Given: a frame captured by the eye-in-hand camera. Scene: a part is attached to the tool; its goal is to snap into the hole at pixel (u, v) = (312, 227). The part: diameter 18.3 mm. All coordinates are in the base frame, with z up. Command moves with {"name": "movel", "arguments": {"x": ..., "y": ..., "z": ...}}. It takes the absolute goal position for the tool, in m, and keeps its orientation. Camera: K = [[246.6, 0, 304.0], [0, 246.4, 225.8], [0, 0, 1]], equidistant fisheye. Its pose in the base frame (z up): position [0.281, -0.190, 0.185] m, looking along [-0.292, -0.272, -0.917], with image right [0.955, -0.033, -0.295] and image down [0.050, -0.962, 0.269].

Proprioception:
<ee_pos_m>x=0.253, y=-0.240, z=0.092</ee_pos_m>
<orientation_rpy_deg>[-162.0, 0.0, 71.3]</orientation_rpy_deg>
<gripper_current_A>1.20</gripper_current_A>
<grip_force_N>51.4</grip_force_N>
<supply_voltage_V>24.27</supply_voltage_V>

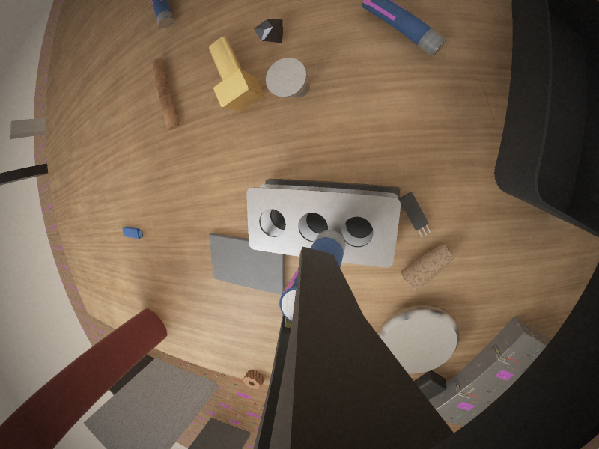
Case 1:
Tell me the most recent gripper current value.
1.20 A

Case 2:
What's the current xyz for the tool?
x=0.253, y=-0.240, z=0.092
